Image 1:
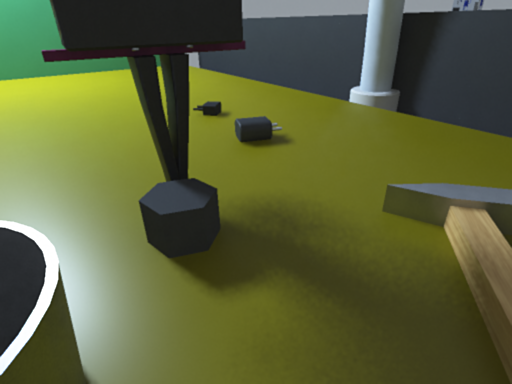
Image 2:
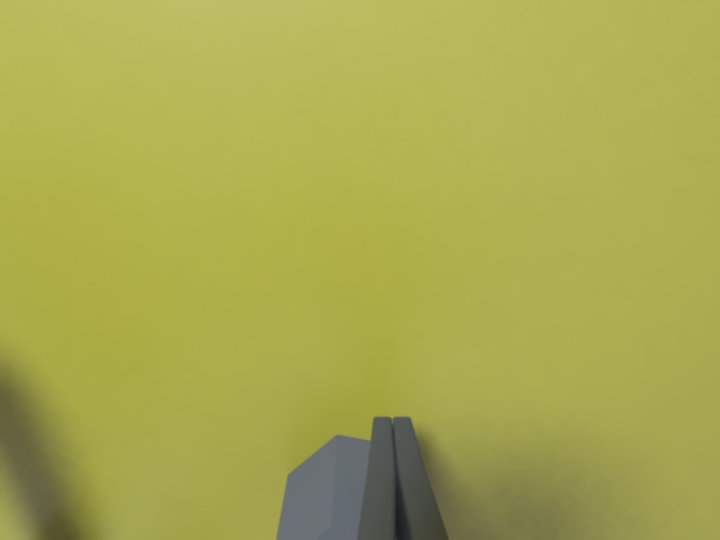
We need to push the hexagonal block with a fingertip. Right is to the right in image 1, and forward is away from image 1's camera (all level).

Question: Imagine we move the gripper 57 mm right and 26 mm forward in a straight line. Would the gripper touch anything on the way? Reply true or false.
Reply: false
